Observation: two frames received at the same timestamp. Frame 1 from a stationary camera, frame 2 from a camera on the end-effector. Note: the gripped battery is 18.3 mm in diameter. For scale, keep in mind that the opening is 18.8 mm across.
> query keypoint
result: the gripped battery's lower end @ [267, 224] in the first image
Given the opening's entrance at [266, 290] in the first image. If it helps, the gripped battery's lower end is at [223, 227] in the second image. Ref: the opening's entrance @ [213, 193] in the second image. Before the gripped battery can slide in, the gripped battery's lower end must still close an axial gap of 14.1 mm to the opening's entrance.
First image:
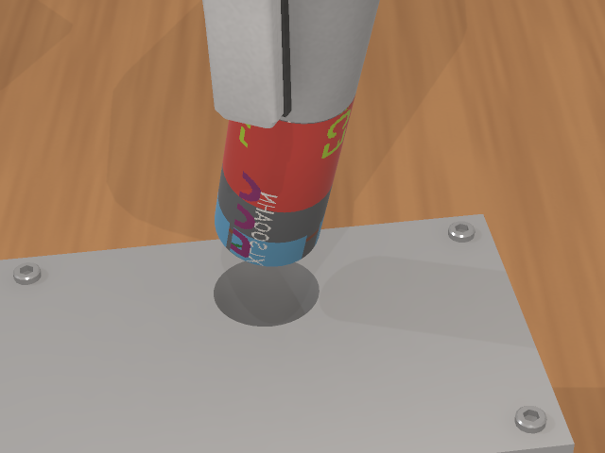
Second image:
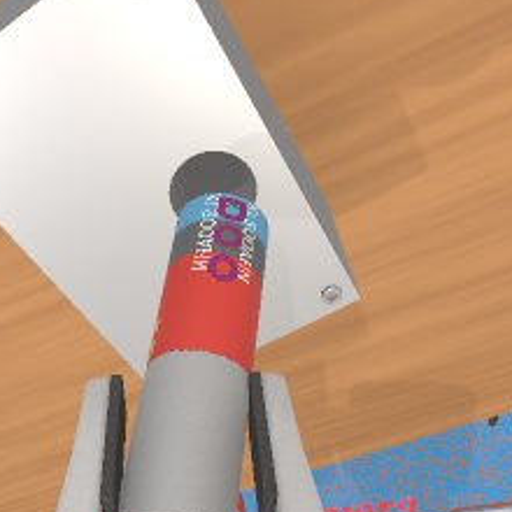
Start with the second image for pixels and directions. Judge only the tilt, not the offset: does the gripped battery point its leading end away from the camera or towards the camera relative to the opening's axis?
towards
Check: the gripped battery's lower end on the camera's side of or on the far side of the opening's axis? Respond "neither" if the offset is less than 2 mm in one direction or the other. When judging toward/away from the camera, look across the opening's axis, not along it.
neither
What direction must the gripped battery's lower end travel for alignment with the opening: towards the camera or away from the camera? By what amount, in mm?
0.2 mm towards
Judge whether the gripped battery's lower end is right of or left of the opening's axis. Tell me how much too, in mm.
1.3 mm right
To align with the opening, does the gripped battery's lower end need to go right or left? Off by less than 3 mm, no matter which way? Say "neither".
neither
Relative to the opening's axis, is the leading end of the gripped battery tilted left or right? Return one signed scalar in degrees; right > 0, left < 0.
11
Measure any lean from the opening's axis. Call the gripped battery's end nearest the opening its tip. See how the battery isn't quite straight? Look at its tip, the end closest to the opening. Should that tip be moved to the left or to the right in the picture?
Left
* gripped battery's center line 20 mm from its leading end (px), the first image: [282, 149]
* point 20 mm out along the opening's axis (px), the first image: [262, 201]
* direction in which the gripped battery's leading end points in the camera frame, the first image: [-0.14, 0.60, 0.79]
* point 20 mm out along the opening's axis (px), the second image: [218, 243]
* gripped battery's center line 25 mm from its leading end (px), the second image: [206, 327]
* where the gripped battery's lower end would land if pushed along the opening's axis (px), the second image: [219, 193]
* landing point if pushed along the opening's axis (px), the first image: [270, 286]
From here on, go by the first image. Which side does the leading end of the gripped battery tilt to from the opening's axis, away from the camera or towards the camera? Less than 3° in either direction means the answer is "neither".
away
